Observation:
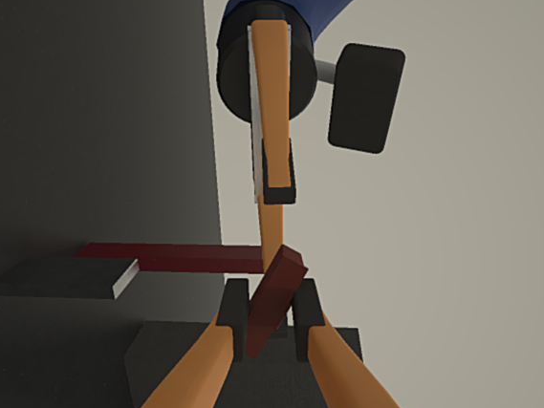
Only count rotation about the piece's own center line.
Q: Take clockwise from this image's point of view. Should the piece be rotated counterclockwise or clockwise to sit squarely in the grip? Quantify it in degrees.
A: 28.8° counterclockwise
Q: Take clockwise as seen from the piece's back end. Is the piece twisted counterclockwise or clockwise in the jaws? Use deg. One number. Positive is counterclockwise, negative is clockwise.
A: -28.8
